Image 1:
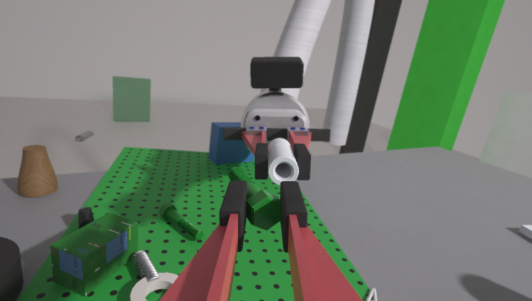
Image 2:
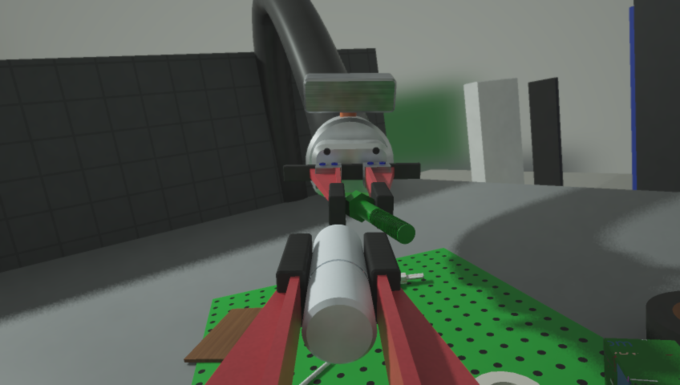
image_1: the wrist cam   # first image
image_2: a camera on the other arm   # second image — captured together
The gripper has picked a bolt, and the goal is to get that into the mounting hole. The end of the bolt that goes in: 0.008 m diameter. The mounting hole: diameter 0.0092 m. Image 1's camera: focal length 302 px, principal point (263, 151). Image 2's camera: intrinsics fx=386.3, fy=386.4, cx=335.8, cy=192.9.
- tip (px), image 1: (235, 173)
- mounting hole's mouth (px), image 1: (283, 171)
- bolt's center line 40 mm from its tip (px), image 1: (260, 205)
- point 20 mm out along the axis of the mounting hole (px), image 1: (285, 184)
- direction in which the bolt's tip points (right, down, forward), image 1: [-0.33, -0.25, 0.91]
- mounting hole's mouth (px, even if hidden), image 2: (337, 247)
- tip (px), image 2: (406, 234)
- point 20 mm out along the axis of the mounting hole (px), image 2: (337, 228)
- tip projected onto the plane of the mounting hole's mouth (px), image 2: (411, 242)
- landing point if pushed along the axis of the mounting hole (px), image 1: (236, 168)
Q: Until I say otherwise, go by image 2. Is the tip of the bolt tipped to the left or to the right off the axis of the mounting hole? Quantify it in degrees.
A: right, 19°
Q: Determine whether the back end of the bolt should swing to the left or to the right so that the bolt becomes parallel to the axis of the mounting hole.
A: right
